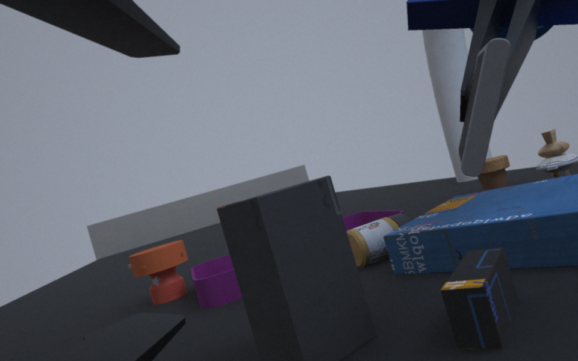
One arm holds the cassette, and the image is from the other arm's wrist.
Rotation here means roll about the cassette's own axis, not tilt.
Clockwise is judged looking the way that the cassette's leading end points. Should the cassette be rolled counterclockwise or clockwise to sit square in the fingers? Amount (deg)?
clockwise, 4.1°
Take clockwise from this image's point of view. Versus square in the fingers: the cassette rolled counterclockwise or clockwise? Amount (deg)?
clockwise, 4.1°
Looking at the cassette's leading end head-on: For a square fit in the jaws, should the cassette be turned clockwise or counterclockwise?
counterclockwise
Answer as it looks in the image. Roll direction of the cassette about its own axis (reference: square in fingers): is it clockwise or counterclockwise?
clockwise
